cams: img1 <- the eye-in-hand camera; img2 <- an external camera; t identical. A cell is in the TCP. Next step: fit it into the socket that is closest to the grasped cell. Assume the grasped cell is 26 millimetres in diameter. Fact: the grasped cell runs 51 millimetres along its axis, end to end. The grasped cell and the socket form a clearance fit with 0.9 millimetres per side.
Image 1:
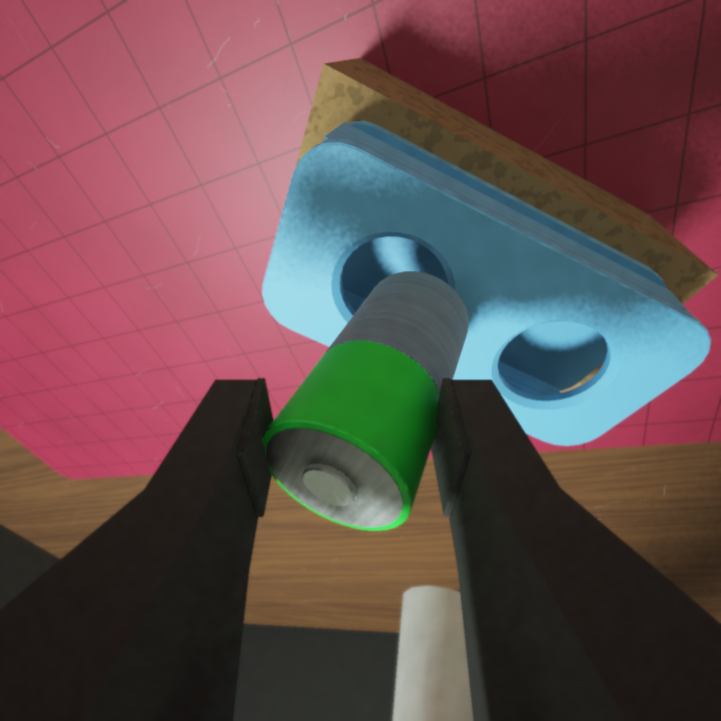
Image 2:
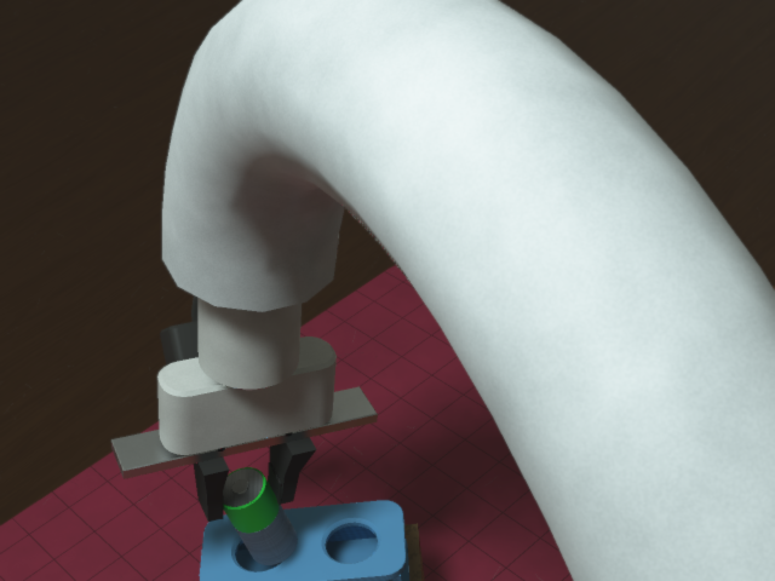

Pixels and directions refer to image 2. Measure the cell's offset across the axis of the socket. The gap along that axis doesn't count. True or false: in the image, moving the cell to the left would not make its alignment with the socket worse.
True
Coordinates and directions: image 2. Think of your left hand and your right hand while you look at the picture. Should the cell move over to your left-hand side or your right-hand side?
It should move over to the left-hand side.
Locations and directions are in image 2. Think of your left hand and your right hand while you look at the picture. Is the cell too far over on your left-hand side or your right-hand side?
It's too far over on the right-hand side.
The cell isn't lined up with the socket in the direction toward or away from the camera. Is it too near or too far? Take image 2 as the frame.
Too near
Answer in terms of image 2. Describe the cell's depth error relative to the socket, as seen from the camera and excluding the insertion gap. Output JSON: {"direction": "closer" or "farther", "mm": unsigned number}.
{"direction": "closer", "mm": 3}
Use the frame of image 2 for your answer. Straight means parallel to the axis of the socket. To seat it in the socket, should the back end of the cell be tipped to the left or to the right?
right
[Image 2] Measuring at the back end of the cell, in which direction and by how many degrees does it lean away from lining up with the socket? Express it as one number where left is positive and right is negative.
+11.3°
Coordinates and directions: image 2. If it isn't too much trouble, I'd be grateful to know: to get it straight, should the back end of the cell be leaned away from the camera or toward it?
Away
